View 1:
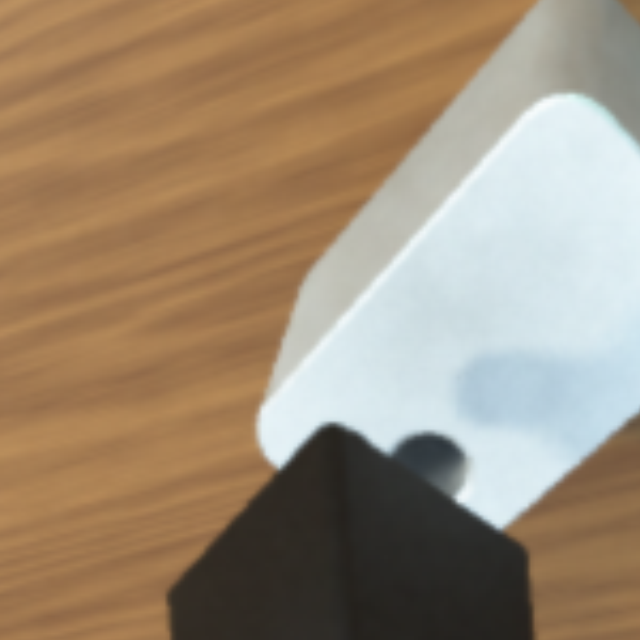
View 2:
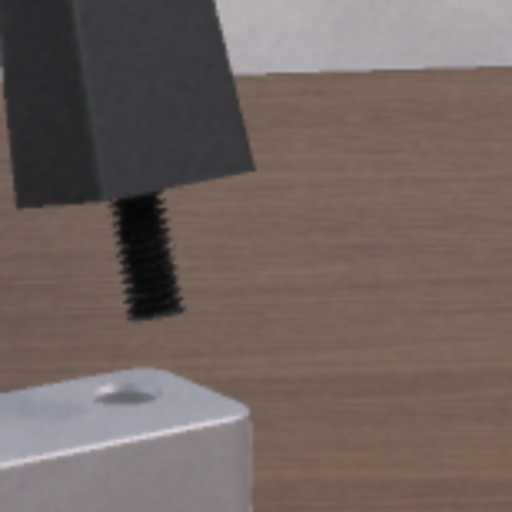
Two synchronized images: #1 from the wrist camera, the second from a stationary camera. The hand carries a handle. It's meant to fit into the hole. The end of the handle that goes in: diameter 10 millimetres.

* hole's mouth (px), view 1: (427, 474)
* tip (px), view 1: (335, 460)
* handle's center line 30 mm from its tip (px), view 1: (349, 637)
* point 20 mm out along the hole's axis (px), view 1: (411, 562)
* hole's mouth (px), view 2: (124, 394)
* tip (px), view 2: (156, 316)
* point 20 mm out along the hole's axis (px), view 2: (121, 278)
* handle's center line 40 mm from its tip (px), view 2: (113, 69)
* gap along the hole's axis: 1.70 cm
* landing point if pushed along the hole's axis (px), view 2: (159, 417)
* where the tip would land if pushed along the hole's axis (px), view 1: (353, 388)
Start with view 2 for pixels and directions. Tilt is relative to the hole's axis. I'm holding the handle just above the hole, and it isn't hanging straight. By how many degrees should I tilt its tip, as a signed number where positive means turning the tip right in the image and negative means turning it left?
-8°
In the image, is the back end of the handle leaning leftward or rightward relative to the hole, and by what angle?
Leftward, 8°
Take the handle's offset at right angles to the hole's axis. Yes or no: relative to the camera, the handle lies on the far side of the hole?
No
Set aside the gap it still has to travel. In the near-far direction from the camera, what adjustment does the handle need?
Move it farther from the camera.
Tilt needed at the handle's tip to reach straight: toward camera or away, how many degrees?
Away, 10°
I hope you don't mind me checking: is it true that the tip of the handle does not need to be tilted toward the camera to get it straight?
Yes
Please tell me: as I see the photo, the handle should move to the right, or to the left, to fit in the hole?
To the left
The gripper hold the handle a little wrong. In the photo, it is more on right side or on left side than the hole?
Right side
